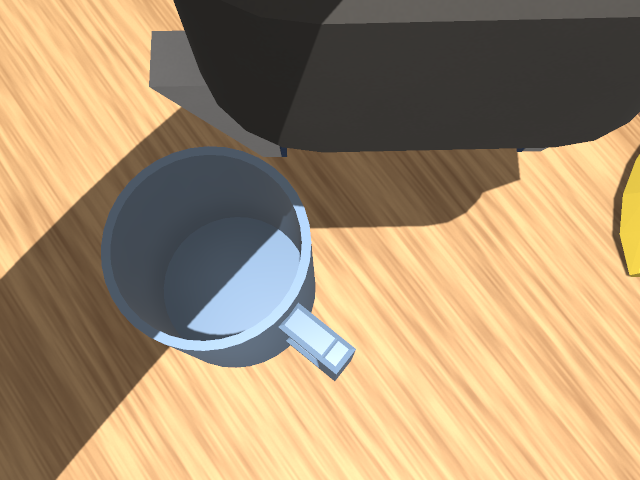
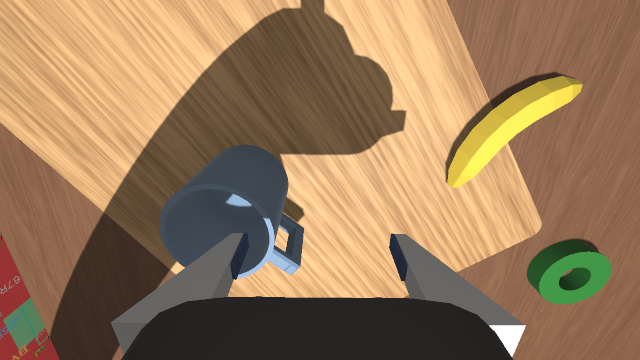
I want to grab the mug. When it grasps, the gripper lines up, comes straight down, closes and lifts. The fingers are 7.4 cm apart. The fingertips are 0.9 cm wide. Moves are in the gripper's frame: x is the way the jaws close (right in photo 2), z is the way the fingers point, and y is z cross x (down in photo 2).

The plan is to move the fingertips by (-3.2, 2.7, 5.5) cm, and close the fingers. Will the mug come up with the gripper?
Yes.

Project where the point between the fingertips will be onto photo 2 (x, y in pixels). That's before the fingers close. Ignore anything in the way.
(275, 225)

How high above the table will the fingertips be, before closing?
7.0 cm

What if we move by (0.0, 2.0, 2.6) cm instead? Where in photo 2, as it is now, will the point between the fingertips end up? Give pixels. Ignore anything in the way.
(319, 241)

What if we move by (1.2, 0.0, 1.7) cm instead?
(339, 222)

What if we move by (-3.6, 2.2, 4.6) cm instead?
(269, 227)

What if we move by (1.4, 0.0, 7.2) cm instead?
(337, 183)
